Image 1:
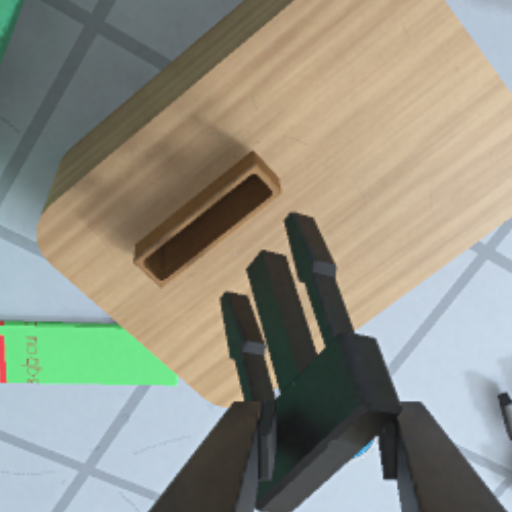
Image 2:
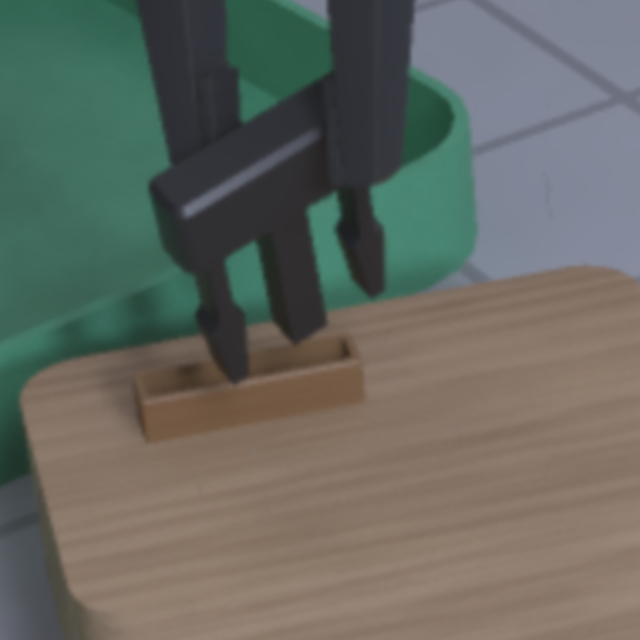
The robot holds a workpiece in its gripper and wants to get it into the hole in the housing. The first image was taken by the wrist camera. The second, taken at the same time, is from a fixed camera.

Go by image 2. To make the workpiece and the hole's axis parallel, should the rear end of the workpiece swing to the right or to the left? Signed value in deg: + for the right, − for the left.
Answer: 3
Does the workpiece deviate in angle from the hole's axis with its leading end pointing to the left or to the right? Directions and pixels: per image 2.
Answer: right
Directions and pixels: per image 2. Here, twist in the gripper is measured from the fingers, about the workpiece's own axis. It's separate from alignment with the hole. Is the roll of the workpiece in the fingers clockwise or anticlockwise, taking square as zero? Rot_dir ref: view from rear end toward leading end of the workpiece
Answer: clockwise
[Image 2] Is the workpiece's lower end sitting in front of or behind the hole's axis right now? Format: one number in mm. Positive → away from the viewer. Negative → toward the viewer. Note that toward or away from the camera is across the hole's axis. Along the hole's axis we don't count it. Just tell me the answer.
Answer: -7.5
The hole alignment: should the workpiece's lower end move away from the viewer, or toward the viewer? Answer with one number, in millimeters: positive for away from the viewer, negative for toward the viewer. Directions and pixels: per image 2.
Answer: 7.5
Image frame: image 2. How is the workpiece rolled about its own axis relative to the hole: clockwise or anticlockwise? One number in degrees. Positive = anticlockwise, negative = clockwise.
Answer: 21
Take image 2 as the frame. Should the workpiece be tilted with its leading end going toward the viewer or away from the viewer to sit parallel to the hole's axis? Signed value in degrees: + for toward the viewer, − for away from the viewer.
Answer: 22
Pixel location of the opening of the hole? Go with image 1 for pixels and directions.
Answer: [206, 228]
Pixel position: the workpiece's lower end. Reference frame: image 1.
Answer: [265, 260]
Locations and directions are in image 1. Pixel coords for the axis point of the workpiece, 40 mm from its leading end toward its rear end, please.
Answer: [319, 441]
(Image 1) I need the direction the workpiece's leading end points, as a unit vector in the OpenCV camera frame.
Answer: [-0.25, -0.72, 0.65]
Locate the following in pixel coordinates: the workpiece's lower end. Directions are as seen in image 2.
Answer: [300, 325]
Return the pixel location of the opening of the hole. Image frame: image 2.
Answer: [246, 366]
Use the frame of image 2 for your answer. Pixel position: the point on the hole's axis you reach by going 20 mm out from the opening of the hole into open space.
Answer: [233, 250]
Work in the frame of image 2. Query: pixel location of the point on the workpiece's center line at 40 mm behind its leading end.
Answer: [268, 155]
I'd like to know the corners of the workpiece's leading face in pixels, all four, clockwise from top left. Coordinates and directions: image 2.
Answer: [212, 361], [365, 265], [387, 289], [234, 386]
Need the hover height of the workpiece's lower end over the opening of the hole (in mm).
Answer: 10.7 mm
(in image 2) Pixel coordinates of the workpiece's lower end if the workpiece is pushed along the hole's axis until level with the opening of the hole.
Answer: [307, 387]
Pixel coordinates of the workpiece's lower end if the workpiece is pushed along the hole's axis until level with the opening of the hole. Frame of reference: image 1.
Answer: [261, 235]
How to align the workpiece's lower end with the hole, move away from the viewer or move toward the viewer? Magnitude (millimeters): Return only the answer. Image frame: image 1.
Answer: toward, 2.6 mm
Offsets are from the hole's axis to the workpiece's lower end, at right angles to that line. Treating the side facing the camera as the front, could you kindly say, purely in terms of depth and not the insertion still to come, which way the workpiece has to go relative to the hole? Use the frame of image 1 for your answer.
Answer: Toward the front
